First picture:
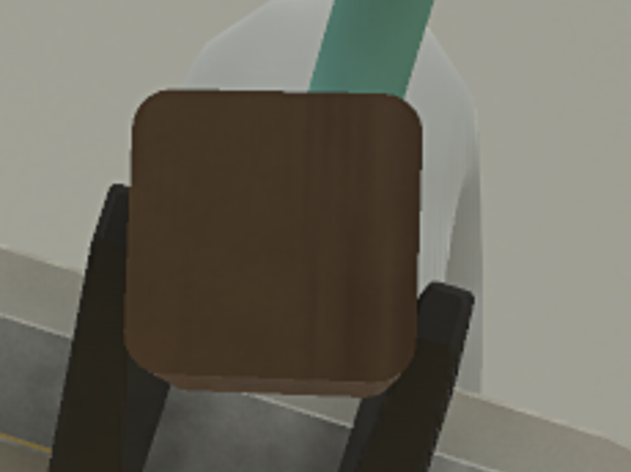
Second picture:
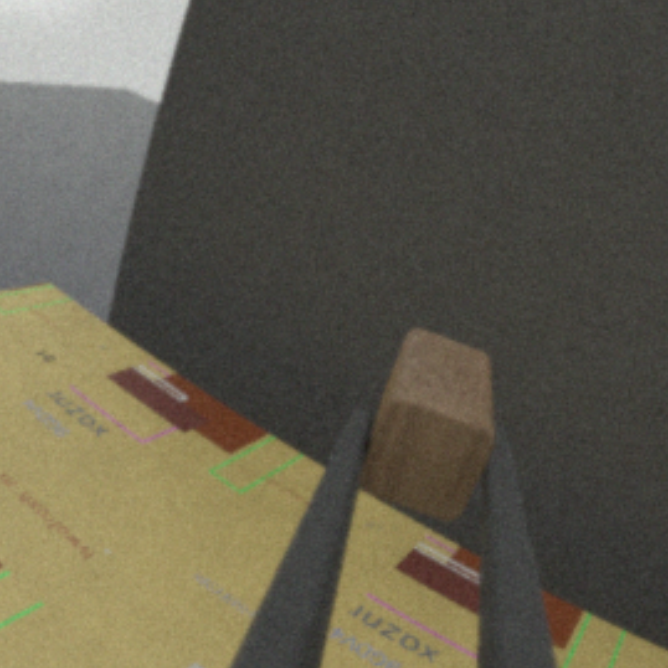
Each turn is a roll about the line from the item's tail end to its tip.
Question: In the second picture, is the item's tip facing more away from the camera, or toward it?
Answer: Away

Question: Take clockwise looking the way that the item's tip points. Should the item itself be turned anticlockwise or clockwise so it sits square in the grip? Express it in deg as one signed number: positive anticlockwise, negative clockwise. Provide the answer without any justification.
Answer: +16
